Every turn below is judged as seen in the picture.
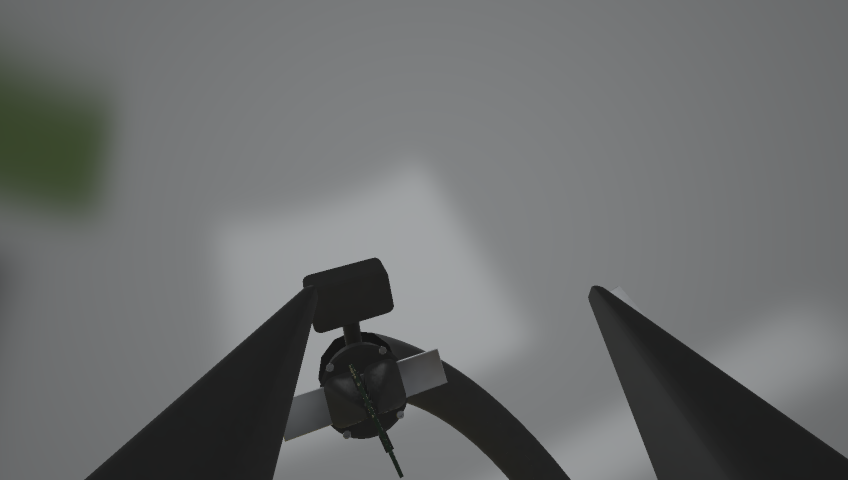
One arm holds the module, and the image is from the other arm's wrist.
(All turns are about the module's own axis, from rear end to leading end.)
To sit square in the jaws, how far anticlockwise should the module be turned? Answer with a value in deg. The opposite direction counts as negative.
-10
